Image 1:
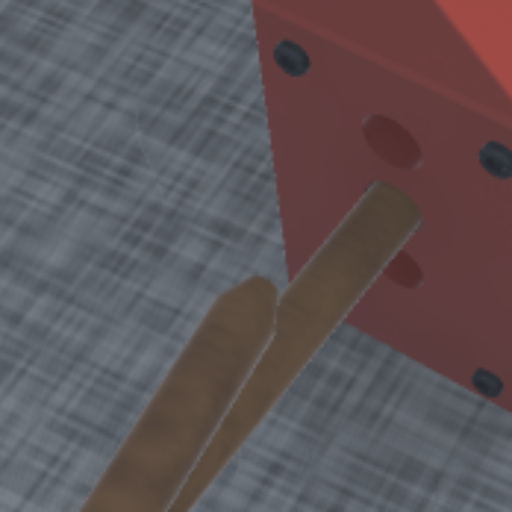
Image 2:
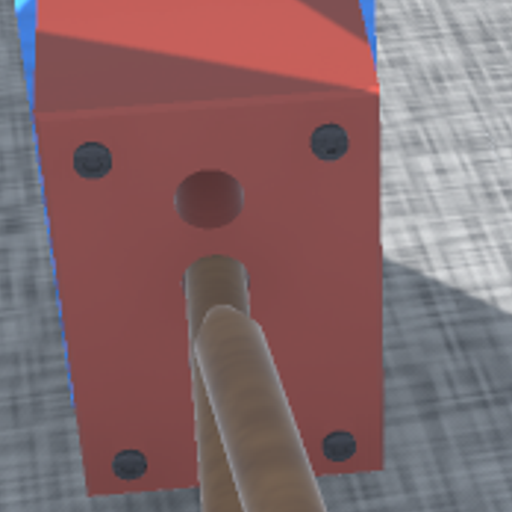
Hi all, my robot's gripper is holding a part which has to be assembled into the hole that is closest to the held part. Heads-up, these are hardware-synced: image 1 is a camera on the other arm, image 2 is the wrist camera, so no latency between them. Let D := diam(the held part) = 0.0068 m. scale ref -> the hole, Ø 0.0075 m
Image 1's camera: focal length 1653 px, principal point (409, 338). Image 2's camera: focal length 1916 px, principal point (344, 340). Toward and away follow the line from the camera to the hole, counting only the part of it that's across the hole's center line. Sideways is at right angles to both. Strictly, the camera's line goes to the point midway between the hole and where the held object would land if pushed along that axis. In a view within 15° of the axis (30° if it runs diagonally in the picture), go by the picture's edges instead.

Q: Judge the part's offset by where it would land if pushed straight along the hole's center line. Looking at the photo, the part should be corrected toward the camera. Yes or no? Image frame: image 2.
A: No
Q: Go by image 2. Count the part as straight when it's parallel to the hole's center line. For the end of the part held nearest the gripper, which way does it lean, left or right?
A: right
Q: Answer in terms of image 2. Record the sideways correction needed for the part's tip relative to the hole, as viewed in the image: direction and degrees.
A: Right, 8°
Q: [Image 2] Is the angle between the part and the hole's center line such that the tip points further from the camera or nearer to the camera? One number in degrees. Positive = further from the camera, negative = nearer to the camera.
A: 0
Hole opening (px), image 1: (391, 142)
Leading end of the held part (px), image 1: (263, 286)
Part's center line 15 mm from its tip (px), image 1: (187, 407)
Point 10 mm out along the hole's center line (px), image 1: (336, 207)
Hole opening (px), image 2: (209, 199)
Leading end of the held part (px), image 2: (220, 318)
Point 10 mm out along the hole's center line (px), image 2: (214, 254)
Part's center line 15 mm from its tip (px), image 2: (253, 415)
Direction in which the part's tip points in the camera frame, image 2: [-0.24, -0.59, 0.77]
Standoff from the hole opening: 22.5 mm
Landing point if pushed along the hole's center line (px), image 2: (208, 189)
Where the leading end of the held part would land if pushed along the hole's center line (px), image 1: (391, 134)
